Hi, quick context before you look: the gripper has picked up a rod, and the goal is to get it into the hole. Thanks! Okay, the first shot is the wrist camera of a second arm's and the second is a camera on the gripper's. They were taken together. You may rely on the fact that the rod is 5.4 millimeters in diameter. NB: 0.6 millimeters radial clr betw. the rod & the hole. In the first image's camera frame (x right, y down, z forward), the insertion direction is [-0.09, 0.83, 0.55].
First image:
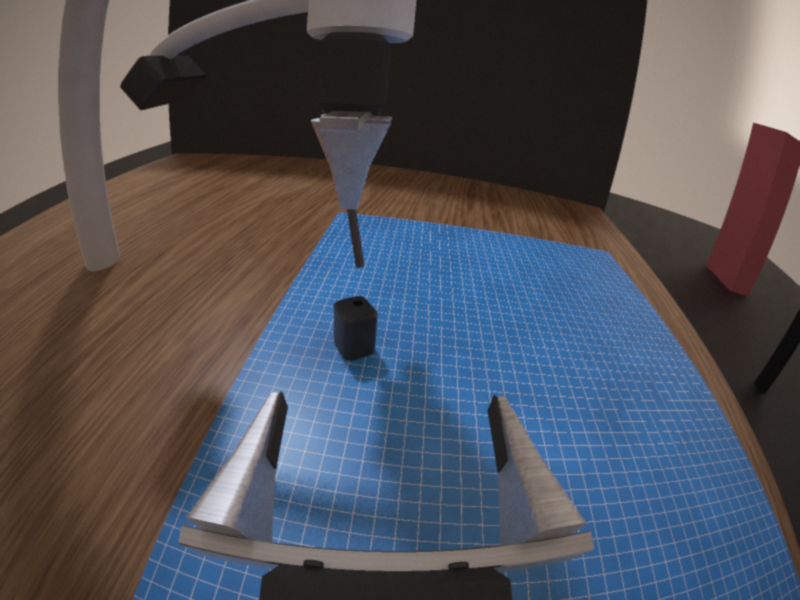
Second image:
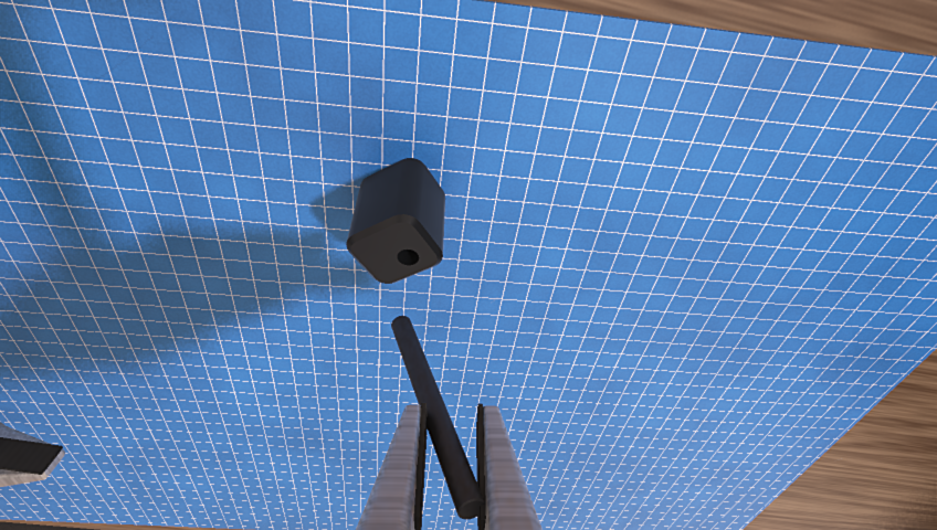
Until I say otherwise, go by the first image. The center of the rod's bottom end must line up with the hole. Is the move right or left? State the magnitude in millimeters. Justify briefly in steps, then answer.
Leading end at [360, 266], hole at [357, 303]
Gap along the axis ≈ 25.8 mm
Pushed straight in, it lands at [358, 303]
Its miss has a component of 0.8 px right
Scale that way ≈ 1.6 px/mm
Offset = 0.8 / 1.6 = 0.5 mm
=> 0.5 mm left

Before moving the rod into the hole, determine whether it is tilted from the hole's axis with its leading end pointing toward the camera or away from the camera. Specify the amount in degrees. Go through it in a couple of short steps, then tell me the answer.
If it were straight, the rod would be seen about 61° from end-on
It's seen about 81° from end-on
Its back end leans 81 - 61 = 20° away from the camera, so its leading end points toward the camera
=> 20° toward

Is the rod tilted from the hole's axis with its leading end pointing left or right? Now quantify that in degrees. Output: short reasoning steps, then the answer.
Leading end at [360, 266]
30 mm back along its center line: [352, 216]
If it were straight, that would be at [362, 219]
The difference has a component of 10.5 px left
At about 1.78 px/mm, that's 10.5 / 1.78 = 5.9 mm
Its back end leans asin(5.9 / 30) = 11° that way, so its leading end points right
=> 11° right

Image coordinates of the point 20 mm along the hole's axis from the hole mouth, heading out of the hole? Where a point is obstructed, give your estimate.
[358, 275]

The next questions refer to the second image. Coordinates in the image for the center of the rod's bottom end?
[400, 323]

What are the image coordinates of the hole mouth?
[408, 257]

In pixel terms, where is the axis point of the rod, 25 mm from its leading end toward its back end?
[424, 384]

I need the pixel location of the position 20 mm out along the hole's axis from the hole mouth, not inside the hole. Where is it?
[402, 306]

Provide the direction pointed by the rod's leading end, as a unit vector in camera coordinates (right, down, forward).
[-0.32, -0.47, 0.83]

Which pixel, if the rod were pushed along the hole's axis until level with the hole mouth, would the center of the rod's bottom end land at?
[408, 258]

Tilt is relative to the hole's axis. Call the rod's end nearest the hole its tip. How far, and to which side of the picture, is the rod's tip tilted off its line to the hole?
16° to the left

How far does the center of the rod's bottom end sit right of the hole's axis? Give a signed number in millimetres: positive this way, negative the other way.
0.1
